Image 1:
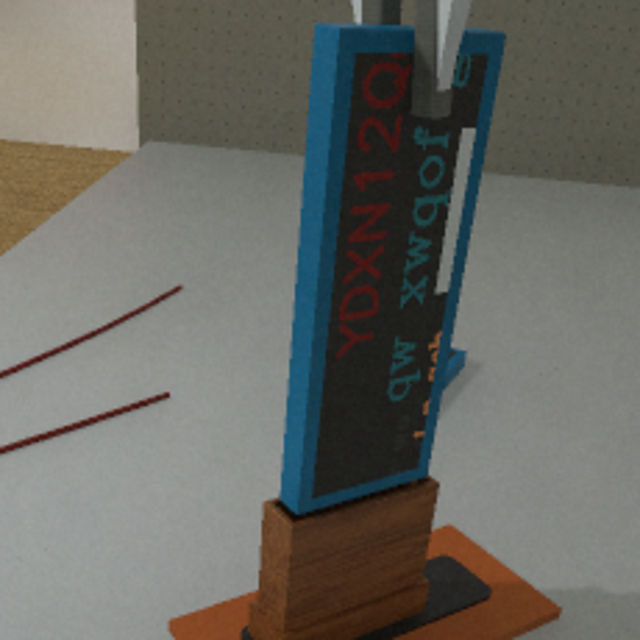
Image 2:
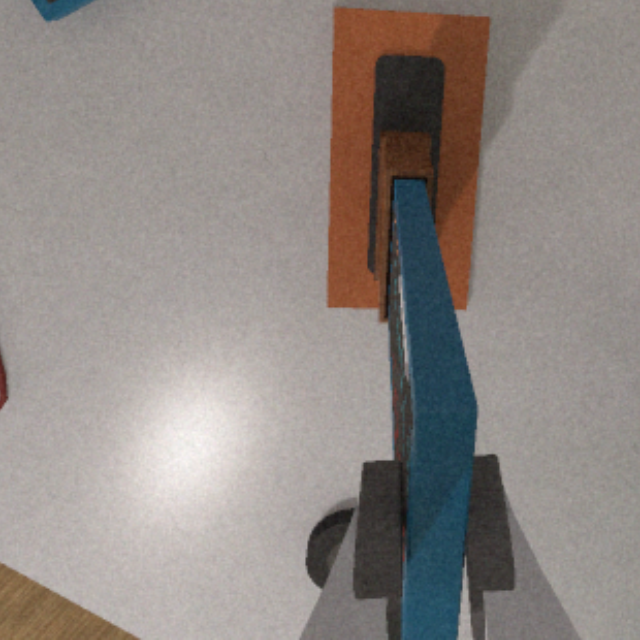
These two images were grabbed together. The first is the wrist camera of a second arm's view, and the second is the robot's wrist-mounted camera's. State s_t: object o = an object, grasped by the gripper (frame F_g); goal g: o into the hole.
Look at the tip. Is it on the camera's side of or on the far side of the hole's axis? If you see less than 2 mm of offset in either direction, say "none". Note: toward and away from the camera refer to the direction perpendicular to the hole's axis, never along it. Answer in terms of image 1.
none
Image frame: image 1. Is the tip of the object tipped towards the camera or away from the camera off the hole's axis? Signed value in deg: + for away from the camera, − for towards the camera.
0.3
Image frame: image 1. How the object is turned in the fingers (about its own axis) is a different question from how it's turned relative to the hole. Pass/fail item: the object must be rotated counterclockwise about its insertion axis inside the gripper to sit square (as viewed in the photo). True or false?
True
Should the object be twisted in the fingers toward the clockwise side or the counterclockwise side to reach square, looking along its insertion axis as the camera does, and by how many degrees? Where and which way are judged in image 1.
the counterclockwise side, 5.5 degrees
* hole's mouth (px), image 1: (354, 491)
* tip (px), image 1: (355, 488)
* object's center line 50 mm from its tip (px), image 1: (374, 346)
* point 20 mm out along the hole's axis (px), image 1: (360, 437)
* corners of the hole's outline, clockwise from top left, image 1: (272, 502), (407, 463), (431, 480), (294, 522)
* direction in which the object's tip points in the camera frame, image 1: [-0.08, 0.84, 0.54]
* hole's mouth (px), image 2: (405, 249)
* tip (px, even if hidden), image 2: (405, 249)
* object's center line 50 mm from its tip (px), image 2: (412, 314)
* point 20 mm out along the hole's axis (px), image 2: (407, 272)
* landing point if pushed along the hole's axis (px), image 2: (405, 248)
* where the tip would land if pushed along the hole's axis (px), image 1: (355, 491)
